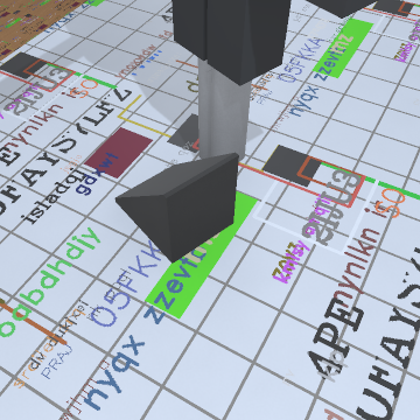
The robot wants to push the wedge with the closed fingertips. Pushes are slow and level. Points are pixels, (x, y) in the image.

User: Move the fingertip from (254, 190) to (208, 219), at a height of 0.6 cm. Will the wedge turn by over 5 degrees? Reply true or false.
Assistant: true
